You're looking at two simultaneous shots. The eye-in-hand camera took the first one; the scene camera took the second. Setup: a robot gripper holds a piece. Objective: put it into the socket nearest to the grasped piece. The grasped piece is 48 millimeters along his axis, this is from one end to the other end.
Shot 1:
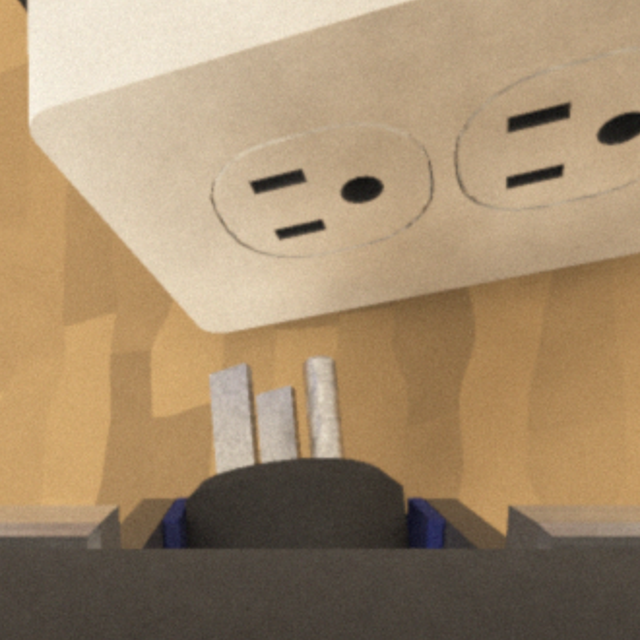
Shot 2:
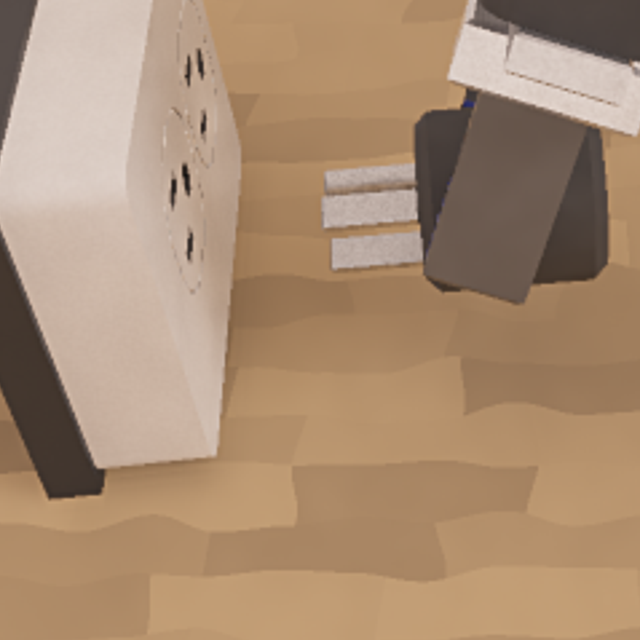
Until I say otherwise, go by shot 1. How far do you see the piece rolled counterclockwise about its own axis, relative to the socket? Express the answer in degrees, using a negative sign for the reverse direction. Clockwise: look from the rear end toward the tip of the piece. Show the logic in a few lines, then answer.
Across its tip, its midline runs from [236, 384] to [332, 356]
Matched to the socket, that would run from [230, 381] to [337, 360]
So it's rolled about 15° counterclockwise
=> 15

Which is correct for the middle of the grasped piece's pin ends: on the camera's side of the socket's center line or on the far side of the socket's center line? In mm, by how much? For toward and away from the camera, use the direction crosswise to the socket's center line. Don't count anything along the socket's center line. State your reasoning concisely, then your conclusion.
Shot 1: tip at [282, 371], socket at [322, 199]
Shot 2: tip at [325, 211], socket at [184, 200]
Let g be the gap along the axis, d the offset away from shot 1's camera, and s the offset to the right in shot 1
s ≈ -7.7 mm
In shot 1 it looks 22.1 mm out along the axis: 0.83 g + 0.56 d + 0.02 s = 22.1
In shot 2 it looks 4.8 mm across the axis (down is positive): 0.9 d - 0.44 s = 4.8
Solving: g = 25.8 mm, d = 1.6 mm
=> 1.6 mm to the far side

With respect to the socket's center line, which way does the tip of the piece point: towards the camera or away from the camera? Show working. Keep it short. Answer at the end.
If it were straight, the piece would be seen about 67° from end-on
It's seen about 70° from end-on
Its rear end leans 70 - 67 = 3° away from the camera, so its tip points towards the camera
=> towards
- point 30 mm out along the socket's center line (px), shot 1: [337, 390]
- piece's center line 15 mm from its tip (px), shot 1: [291, 471]
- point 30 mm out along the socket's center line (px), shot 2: [350, 180]
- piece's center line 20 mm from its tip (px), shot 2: [440, 202]
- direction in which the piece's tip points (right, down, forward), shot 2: [-1.00, 0.08, 0.02]
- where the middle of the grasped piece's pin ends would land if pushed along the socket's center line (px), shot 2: [180, 228]
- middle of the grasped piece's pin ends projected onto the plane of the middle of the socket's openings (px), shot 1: [272, 210]
